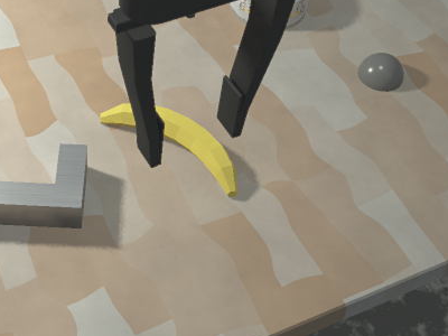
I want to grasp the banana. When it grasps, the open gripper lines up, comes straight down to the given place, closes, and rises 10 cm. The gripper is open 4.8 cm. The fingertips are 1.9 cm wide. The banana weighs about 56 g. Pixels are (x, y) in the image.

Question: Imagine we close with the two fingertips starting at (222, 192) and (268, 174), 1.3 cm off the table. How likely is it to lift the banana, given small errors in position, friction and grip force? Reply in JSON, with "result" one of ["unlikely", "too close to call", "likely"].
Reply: {"result": "unlikely"}
